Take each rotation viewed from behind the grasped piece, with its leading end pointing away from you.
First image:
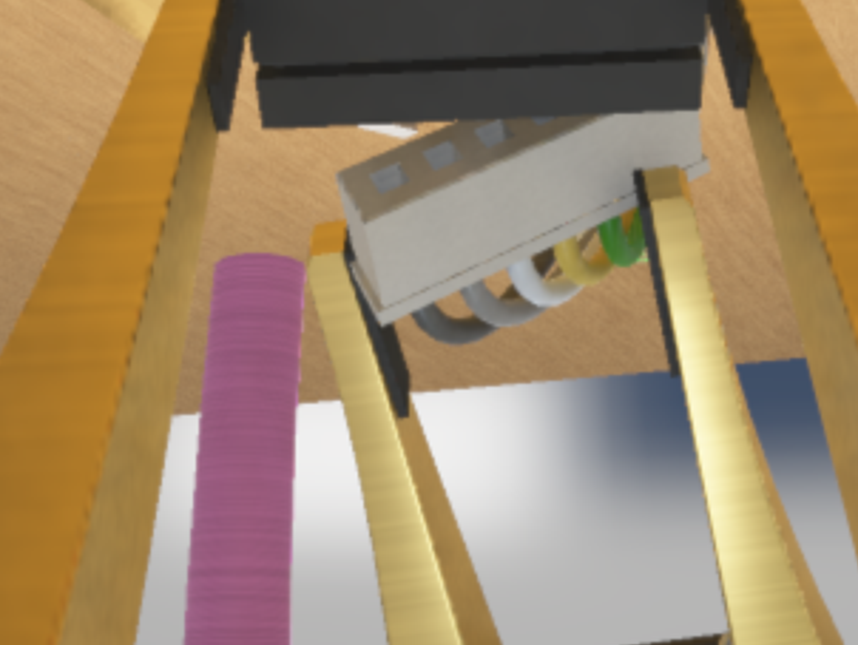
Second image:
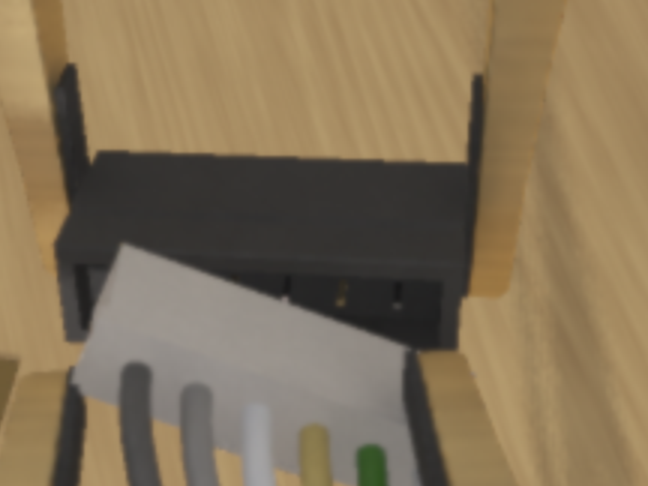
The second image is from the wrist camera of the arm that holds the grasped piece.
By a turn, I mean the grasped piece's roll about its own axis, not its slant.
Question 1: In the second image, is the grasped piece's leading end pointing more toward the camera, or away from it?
Away

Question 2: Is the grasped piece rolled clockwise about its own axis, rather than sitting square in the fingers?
Yes
